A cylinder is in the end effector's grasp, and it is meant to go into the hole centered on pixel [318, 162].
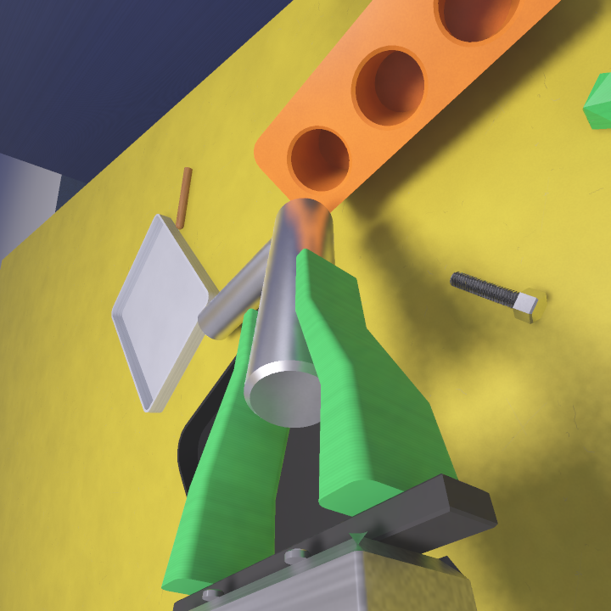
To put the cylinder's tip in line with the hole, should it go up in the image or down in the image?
Up
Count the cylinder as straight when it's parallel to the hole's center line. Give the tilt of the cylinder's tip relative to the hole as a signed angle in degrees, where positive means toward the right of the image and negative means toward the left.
-15.9°
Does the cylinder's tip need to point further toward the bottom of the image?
Yes
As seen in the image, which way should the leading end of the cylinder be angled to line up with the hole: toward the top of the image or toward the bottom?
bottom
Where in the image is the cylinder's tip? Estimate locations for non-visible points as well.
(304, 223)
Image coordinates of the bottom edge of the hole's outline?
(318, 192)
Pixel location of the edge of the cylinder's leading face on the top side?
(304, 200)
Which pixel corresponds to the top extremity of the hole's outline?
(319, 129)
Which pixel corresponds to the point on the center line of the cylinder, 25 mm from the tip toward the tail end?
(302, 248)
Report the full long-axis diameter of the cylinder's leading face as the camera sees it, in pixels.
50
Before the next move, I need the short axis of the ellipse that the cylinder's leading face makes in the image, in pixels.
45
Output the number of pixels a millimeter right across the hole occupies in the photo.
1.9
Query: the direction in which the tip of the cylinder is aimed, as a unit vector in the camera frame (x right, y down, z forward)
[0.03, -0.60, 0.80]
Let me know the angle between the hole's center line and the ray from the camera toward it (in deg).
20.2
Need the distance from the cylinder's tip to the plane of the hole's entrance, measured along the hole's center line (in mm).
25.6
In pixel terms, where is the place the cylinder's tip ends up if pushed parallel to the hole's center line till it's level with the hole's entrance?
(318, 207)
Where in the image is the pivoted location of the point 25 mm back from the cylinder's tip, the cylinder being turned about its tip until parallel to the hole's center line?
(287, 242)
